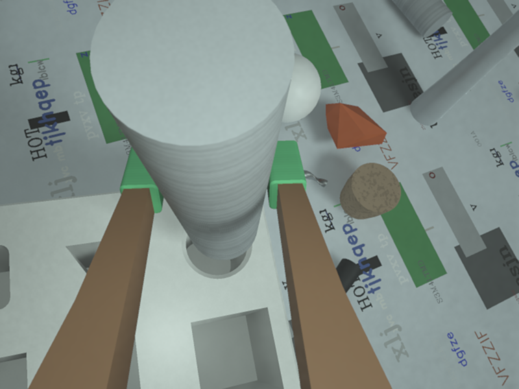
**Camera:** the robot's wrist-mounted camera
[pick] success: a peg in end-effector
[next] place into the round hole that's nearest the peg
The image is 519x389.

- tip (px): (223, 225)
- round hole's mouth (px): (217, 243)
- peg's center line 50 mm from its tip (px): (217, 191)
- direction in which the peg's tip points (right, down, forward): [-0.05, 0.27, 0.96]
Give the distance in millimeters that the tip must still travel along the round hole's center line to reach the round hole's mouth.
Hard to tell when looking along the axis: about 17 to 38 mm. A look from the side would help.
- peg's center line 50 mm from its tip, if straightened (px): (245, 182)
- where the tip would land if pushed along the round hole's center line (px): (216, 238)
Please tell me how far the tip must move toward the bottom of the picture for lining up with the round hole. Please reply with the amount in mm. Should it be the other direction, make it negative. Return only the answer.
2.3
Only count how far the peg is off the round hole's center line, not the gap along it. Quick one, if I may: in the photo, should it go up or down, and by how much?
Down, 2.3 mm
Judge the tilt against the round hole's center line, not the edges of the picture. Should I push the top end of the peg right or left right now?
Right
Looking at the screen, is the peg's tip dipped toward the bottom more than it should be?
No
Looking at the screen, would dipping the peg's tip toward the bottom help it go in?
Yes
